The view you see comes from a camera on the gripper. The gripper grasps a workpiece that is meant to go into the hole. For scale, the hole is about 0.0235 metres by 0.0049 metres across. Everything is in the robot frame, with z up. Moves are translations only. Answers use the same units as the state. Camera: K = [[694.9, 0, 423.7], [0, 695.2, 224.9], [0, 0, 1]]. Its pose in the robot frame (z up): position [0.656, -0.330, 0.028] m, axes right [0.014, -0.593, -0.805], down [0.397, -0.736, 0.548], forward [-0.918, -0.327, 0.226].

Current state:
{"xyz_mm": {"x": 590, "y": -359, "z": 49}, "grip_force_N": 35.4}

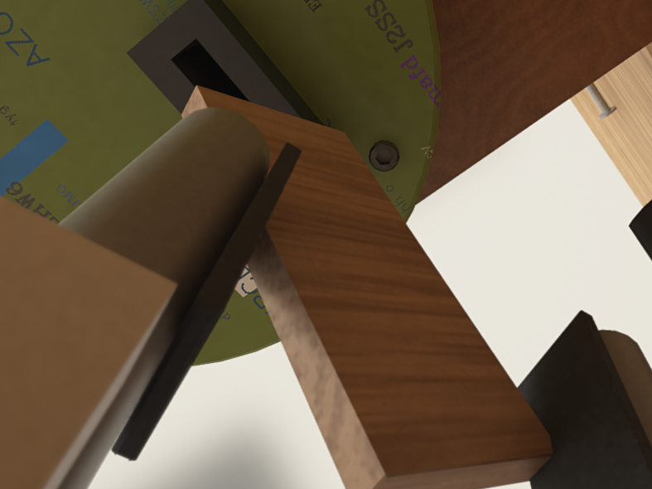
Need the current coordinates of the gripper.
{"x": 590, "y": -359, "z": 49}
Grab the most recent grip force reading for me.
35.4 N
